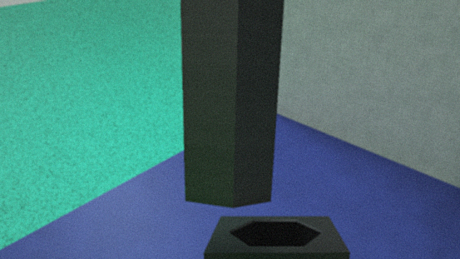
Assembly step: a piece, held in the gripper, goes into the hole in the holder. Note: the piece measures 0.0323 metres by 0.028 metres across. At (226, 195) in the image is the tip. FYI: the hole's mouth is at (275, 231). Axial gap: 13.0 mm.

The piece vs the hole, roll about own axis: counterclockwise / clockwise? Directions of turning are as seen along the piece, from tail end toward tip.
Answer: clockwise

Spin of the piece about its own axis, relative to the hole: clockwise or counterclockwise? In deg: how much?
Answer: clockwise, 16.6°

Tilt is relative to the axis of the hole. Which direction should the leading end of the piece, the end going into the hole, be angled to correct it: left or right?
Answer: right

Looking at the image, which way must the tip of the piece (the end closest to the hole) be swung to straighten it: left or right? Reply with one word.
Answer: right

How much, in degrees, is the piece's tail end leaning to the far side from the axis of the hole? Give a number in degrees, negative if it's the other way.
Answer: -0.6

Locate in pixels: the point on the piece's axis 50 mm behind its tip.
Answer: (229, 30)

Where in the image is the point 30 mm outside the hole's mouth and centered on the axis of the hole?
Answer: (276, 145)

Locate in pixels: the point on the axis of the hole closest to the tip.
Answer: (276, 196)

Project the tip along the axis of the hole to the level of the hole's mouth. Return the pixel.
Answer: (228, 231)
